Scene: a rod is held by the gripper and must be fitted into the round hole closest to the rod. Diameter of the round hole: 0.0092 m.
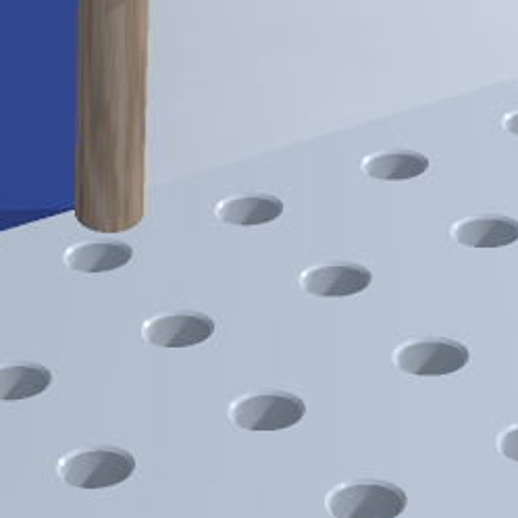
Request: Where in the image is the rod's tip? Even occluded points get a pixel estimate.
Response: [109, 212]
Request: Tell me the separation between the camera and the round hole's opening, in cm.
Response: 36.3 cm
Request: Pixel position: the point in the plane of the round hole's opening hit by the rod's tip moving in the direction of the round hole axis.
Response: [129, 468]
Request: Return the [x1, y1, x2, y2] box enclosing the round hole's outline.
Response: [60, 447, 130, 486]
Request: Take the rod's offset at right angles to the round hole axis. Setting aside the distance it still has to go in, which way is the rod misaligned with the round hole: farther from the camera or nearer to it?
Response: Nearer
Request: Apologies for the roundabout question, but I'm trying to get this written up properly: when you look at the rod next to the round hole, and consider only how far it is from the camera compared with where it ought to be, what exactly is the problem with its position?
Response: It's too close to the camera
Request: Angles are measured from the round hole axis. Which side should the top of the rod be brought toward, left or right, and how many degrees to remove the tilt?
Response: Left, 4.4°
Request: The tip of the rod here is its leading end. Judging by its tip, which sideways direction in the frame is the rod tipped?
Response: Left
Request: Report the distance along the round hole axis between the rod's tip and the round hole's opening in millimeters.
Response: 38 mm
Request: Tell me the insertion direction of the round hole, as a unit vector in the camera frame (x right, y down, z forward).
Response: [0.10, 0.85, 0.52]
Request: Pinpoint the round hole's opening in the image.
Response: [95, 466]
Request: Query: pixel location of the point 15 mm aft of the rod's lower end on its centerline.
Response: [110, 110]
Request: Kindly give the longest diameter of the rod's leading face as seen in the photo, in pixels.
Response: 68
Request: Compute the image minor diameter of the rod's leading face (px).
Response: 40
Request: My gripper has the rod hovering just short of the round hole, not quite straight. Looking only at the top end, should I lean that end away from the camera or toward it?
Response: Away from the camera.
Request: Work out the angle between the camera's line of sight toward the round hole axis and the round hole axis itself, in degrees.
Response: 56.8
